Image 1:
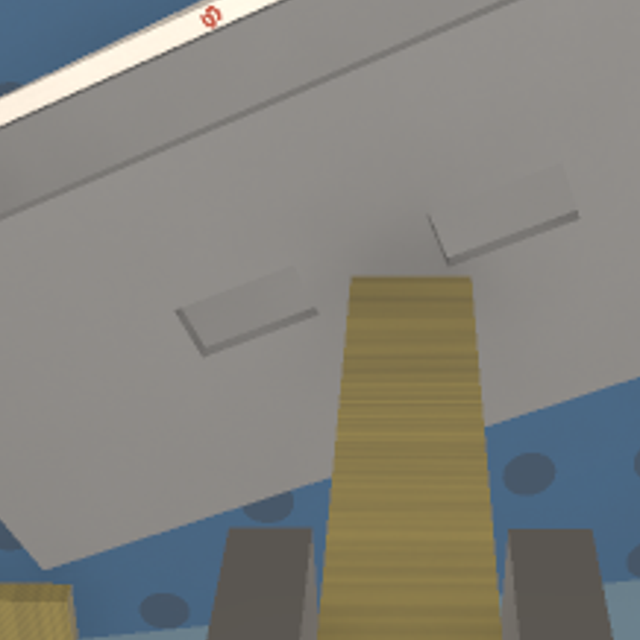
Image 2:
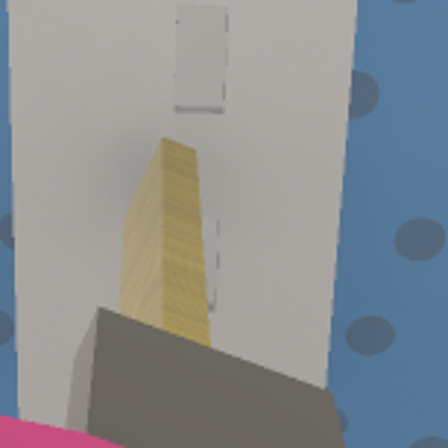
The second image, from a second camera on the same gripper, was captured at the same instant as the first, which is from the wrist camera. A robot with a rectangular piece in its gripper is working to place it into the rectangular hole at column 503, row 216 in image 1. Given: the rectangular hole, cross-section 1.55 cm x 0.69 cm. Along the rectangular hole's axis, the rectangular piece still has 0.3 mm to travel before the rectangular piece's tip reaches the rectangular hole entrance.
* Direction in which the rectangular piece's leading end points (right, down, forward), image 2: [0.00, -0.33, 0.94]
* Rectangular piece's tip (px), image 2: [160, 184]
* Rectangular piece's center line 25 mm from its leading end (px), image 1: [410, 416]
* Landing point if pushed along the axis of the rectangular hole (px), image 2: [160, 183]

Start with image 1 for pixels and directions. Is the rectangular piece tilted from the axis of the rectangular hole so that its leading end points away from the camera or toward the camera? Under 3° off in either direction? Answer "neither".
neither
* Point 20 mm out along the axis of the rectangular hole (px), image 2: [193, 345]

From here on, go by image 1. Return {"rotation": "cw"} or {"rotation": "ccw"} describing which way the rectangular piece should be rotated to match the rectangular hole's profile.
{"rotation": "ccw"}

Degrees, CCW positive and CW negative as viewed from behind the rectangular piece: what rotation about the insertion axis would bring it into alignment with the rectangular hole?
21.9°
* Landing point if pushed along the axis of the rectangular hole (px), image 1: [410, 295]
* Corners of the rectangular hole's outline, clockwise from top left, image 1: [426, 214], [562, 162], [580, 219], [448, 267]
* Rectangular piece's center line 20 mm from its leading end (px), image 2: [159, 256]

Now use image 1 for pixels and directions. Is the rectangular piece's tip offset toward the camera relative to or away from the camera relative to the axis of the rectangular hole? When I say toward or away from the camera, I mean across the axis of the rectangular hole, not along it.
Away
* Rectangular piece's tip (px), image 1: [410, 296]

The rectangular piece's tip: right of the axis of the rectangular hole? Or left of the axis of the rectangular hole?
Left
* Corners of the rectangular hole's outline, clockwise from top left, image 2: [171, 216], [219, 218], [215, 312], [168, 310]
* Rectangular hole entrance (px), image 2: [193, 265]
